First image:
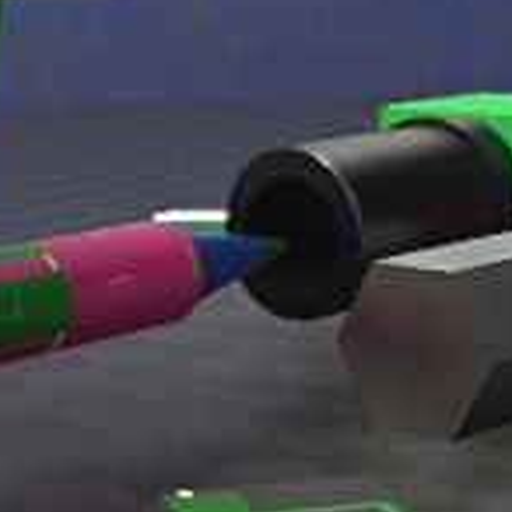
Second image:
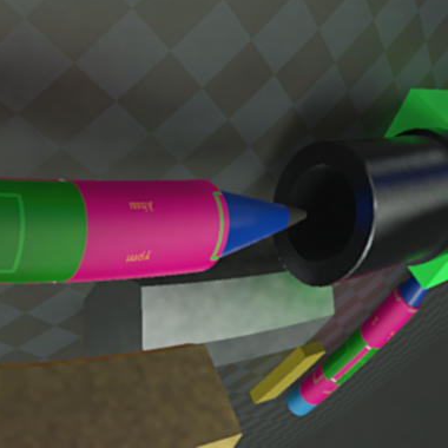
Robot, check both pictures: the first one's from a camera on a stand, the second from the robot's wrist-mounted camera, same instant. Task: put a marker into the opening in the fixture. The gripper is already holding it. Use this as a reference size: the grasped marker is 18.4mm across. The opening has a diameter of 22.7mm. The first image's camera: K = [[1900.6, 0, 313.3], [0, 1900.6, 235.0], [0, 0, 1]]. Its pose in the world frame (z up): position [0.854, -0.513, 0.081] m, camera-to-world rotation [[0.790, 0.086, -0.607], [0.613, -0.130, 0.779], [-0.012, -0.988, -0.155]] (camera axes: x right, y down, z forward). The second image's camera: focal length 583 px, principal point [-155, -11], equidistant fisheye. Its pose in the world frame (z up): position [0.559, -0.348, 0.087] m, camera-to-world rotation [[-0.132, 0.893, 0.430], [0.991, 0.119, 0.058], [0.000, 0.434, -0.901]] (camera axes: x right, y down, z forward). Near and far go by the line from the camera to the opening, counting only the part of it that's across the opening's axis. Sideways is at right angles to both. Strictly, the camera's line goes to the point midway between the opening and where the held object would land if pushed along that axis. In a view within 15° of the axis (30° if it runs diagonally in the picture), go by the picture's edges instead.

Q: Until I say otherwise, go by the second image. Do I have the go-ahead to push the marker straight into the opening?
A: No. Move the marker 1.8 mm towards the camera. Then push it straight in.
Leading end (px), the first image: [282, 246]
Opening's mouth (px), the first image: [291, 235]
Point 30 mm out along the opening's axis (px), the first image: [186, 256]
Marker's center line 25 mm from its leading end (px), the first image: [194, 264]
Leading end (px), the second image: [303, 214]
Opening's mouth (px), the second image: [319, 214]
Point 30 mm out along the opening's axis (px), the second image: [229, 225]
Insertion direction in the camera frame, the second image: [0.99, 0.12, 0.06]
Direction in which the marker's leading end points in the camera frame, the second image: [0.99, 0.12, 0.06]
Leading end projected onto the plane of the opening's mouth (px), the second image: [313, 213]
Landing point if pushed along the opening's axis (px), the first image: [295, 243]
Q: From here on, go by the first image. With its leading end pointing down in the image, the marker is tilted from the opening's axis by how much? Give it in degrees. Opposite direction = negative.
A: 0
